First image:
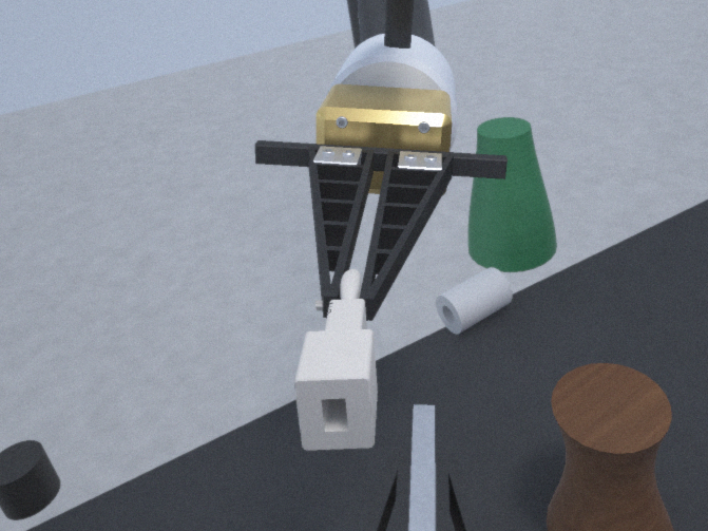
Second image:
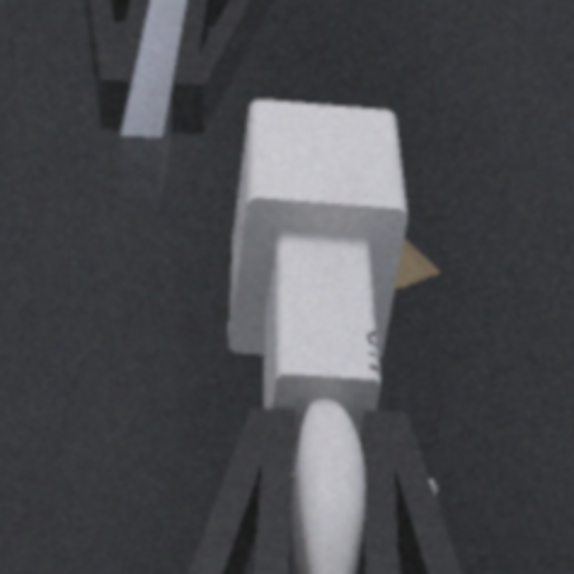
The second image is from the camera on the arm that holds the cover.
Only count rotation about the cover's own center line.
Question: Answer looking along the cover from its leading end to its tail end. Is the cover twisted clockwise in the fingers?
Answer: No
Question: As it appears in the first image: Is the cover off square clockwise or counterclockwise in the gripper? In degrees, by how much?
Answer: 5.0 deg counterclockwise
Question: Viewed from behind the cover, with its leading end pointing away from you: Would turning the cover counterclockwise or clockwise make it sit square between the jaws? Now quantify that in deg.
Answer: 5.0 deg counterclockwise
